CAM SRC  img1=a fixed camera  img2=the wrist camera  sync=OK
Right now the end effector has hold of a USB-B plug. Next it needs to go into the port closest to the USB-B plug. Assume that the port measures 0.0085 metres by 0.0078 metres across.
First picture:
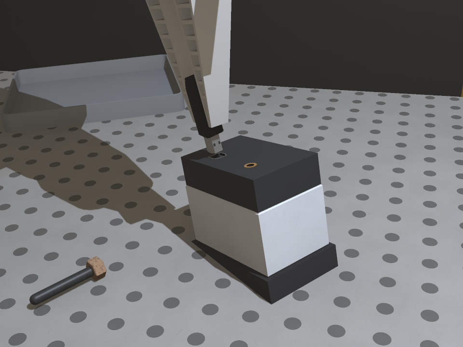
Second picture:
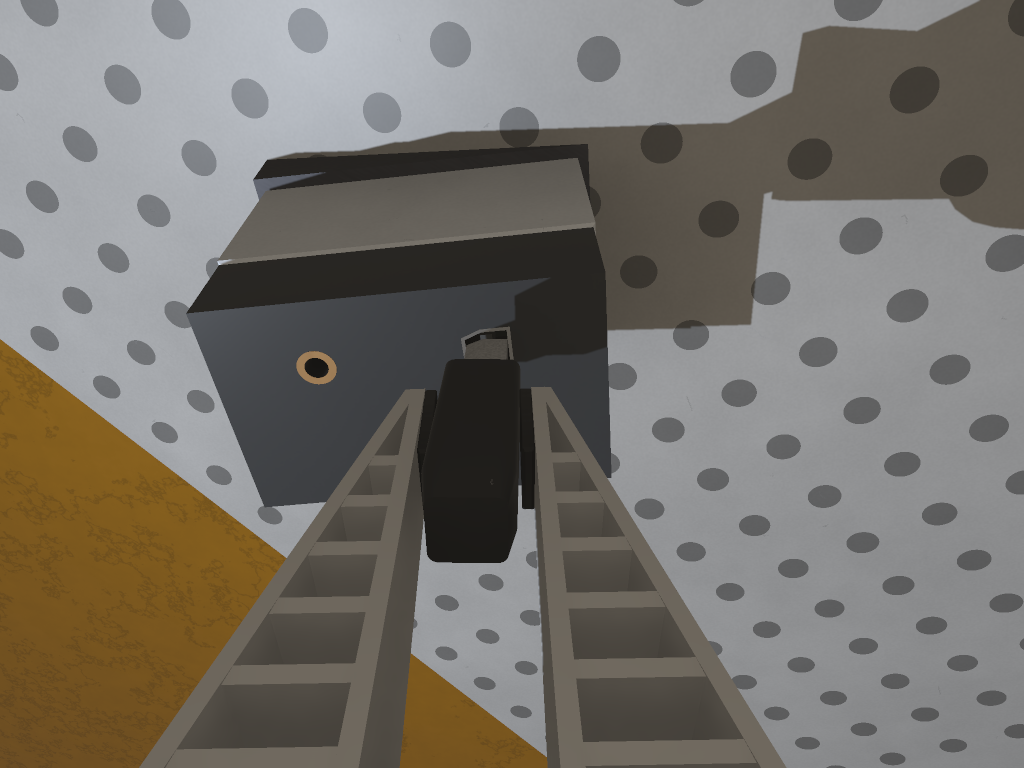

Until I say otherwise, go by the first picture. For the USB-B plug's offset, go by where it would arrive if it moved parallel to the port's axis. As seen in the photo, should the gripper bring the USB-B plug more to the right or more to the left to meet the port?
It should bring it more to the right.
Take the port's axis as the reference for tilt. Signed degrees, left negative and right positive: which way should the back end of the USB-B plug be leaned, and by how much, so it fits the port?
+5°
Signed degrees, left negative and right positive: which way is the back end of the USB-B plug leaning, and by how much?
-5°
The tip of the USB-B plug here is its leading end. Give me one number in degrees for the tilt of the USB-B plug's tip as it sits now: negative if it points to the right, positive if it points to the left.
-5°
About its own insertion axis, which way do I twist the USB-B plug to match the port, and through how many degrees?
Counterclockwise, through 5 degrees.
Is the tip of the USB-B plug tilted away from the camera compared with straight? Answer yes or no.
yes
